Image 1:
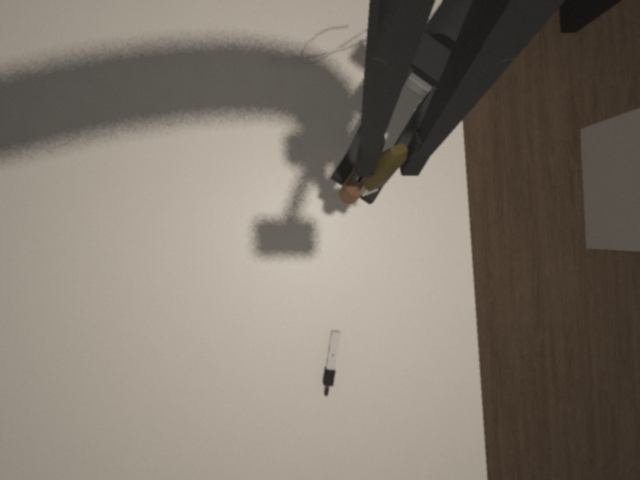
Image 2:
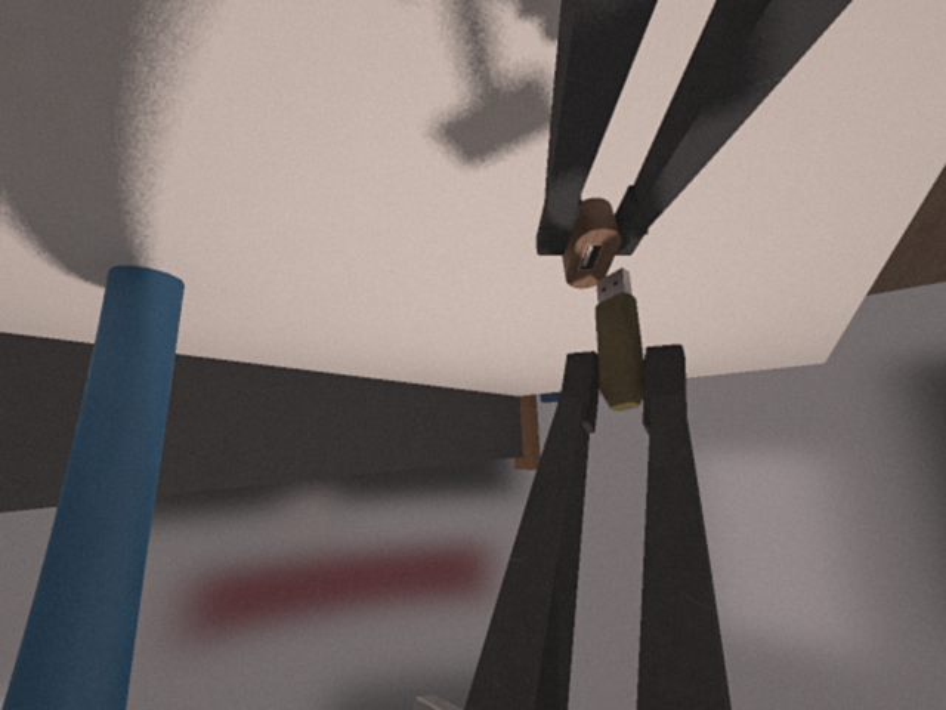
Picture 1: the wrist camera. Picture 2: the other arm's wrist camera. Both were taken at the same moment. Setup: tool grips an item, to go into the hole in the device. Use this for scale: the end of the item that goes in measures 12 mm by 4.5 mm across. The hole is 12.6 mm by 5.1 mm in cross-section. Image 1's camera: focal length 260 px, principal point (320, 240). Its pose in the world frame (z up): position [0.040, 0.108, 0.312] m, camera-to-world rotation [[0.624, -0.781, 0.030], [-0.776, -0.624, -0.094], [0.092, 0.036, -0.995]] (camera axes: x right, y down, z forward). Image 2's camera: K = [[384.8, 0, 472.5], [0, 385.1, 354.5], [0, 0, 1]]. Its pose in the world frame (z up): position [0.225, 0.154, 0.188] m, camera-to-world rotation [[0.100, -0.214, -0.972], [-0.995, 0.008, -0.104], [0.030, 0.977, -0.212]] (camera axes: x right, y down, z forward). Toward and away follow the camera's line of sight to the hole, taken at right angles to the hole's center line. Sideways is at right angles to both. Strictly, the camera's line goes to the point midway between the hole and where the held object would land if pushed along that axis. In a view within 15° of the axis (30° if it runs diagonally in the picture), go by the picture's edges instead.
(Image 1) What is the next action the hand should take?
Tilt the item's rear end 4 deg right and 5 deg farther from the camera, pivoting on its tip. Roll it 35 deg counterclockwise, as seen from its rear end. Shift the item 1.2 cm left and 0.7 cm farther from the camera. Then guide it straight in.
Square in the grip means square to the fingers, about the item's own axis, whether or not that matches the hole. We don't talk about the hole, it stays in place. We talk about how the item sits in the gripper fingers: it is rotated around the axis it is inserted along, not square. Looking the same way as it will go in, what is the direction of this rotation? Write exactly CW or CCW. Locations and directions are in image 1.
CCW
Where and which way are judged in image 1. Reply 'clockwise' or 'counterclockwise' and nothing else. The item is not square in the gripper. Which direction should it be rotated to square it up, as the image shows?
clockwise
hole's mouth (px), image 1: (360, 175)
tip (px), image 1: (368, 191)
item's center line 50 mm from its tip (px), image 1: (397, 151)
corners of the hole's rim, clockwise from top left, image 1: (361, 167), (367, 171), (359, 183), (353, 179)
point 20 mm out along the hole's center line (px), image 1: (372, 160)
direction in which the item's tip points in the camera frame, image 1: [-0.13, 0.23, 0.96]
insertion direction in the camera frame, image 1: [-0.23, 0.24, 0.94]
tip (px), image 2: (612, 276)
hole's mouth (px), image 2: (590, 258)
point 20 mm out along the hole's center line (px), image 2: (599, 301)
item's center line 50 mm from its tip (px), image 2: (624, 400)
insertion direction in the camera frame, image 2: [0.00, -0.86, 0.50]
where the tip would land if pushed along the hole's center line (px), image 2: (611, 274)
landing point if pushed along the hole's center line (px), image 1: (367, 191)
